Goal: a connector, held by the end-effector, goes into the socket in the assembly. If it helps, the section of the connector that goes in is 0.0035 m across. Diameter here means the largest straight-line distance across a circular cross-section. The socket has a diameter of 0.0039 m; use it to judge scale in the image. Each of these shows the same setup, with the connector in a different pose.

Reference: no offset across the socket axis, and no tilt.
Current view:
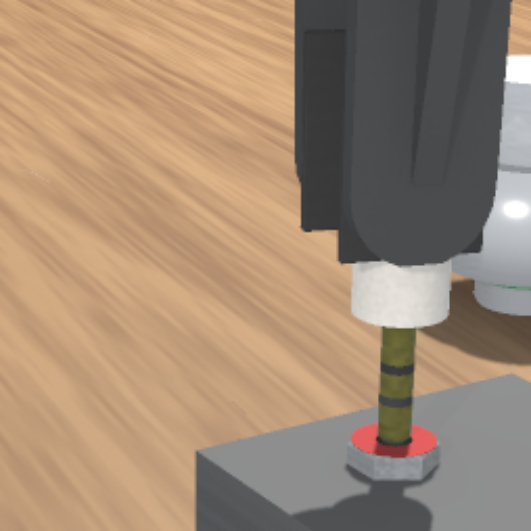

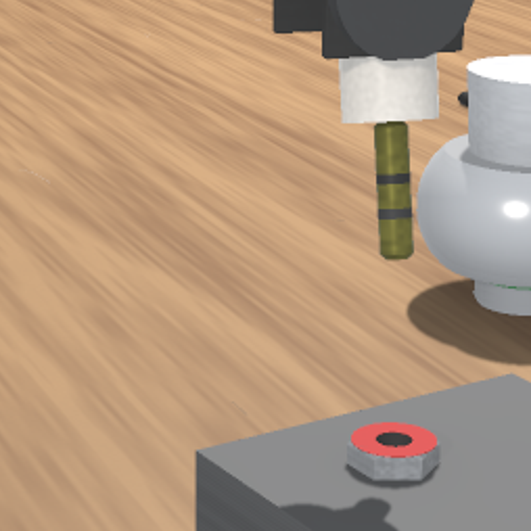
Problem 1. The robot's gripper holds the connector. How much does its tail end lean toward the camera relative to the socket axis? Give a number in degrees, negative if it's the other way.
-12

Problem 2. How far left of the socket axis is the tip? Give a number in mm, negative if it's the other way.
0.5

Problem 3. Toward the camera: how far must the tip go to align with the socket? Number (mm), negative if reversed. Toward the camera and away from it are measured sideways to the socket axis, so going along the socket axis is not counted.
4.9

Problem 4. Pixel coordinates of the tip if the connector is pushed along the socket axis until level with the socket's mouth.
(390, 421)

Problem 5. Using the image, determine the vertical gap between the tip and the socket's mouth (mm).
18.1 mm

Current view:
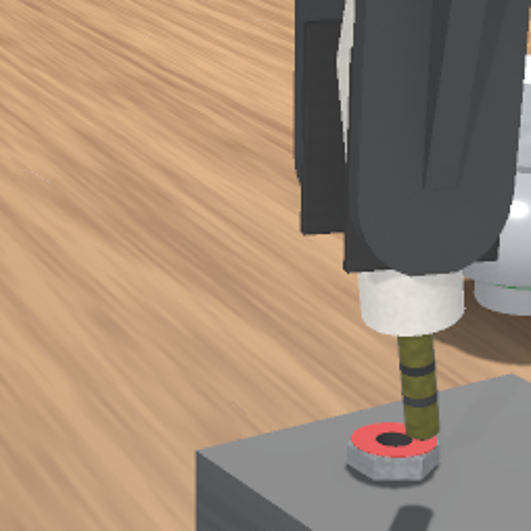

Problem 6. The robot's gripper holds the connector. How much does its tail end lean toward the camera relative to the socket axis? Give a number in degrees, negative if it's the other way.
9

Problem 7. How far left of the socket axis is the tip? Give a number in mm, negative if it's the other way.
-2.9

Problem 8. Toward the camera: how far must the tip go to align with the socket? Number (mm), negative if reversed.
-6.4

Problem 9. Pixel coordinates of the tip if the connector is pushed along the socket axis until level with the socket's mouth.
(421, 466)

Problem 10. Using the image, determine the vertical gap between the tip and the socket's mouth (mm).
3.6 mm

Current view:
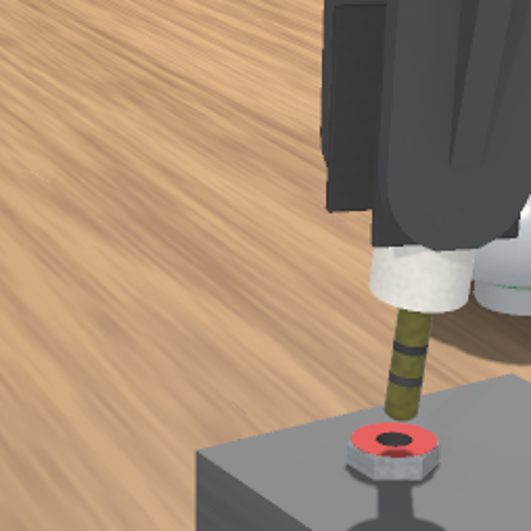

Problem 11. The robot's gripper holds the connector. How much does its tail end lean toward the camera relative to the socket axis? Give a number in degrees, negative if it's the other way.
5

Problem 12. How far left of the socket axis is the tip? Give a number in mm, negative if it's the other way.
-0.5

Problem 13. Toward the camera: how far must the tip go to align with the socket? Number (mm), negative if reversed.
-1.3

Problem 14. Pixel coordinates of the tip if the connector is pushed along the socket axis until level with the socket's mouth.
(398, 445)

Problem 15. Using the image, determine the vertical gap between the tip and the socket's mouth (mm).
3.3 mm

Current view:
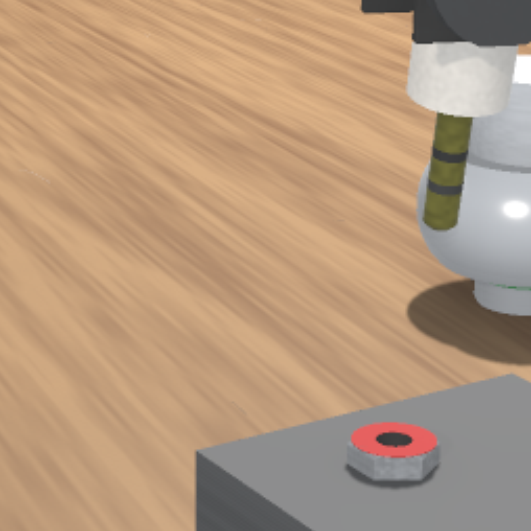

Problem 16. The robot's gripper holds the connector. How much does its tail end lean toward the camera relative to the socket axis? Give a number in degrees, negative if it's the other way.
11

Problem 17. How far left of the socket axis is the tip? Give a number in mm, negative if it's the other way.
-3.5

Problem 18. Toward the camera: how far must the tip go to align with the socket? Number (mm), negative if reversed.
1.6

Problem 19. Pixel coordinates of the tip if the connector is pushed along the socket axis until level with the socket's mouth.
(428, 435)

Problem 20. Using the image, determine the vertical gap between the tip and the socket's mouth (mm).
22.8 mm

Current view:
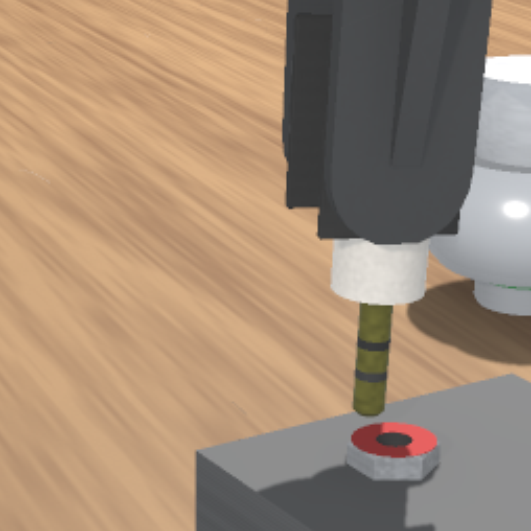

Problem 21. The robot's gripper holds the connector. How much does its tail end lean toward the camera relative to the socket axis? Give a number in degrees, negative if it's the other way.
0

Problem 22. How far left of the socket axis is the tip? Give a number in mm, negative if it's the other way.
2.8

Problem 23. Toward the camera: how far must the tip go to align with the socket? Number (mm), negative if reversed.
6.6

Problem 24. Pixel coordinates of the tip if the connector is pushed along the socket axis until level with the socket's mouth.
(368, 414)

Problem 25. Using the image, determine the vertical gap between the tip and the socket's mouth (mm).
0.2 mm

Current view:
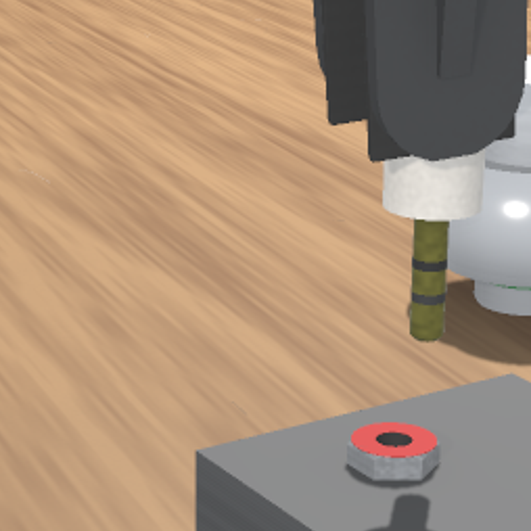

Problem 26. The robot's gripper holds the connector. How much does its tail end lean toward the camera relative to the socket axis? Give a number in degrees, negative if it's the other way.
1

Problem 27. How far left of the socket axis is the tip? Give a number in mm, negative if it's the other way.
-2.8

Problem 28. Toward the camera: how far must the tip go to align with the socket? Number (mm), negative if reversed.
1.3

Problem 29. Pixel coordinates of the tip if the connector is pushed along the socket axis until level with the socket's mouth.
(421, 436)

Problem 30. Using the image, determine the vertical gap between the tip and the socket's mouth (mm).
10.9 mm

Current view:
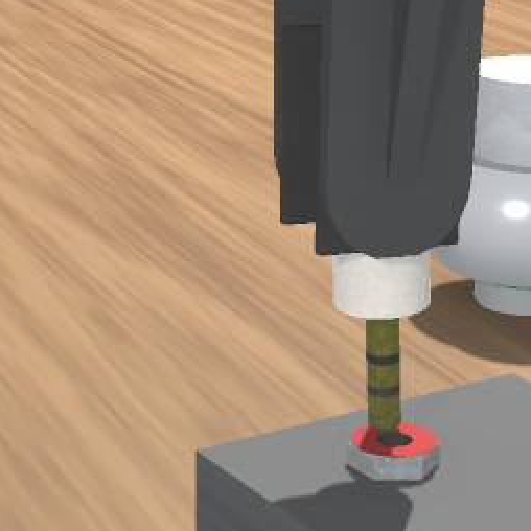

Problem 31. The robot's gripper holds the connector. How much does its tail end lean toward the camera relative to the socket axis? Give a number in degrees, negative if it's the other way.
1

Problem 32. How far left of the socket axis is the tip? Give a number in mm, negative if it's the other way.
1.1

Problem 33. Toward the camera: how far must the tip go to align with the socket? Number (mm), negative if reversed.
2.8

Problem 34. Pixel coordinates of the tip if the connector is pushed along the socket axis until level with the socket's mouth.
(384, 428)

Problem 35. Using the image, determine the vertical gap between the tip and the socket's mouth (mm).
0.2 mm
